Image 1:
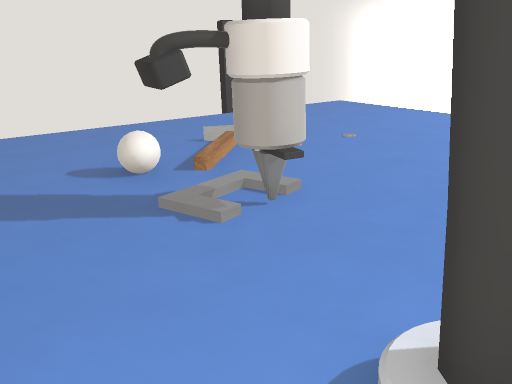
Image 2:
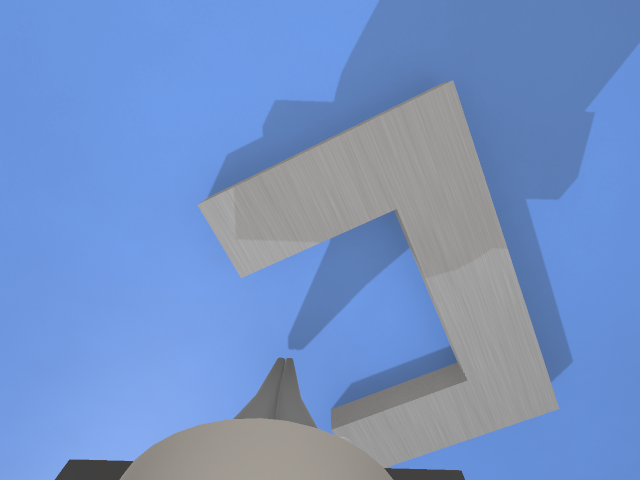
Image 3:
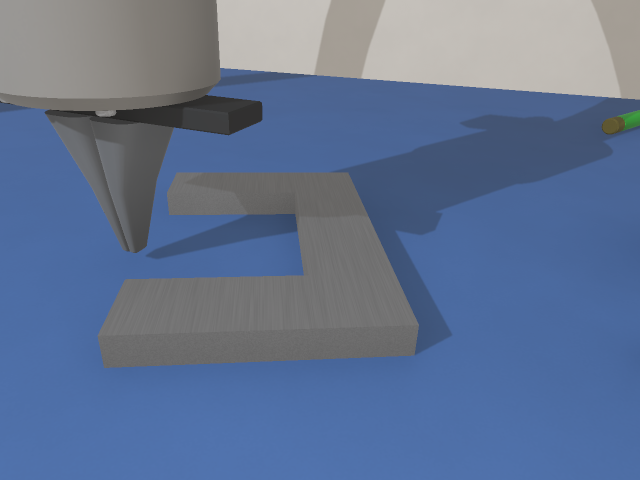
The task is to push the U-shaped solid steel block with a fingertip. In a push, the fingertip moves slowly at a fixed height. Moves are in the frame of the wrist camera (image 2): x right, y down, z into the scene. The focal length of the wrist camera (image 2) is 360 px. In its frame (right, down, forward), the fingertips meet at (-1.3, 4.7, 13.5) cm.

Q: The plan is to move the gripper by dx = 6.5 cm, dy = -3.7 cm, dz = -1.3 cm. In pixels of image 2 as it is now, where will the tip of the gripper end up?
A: (474, 268)

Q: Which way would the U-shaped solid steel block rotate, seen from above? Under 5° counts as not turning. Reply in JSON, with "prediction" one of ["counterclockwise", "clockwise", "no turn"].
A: {"prediction": "no turn"}

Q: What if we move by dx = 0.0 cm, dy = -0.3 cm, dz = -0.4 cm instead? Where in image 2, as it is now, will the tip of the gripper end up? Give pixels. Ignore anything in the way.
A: (284, 358)
